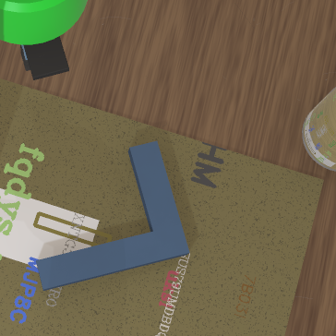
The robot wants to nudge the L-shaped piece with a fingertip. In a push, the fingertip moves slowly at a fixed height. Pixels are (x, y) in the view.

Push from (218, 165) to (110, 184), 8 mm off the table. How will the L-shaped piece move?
It slides, and turns counterclockwise by about 30° (seen from above).

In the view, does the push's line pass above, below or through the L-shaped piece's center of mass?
Above it

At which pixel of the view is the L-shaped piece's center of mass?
(128, 231)

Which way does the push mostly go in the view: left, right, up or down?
left
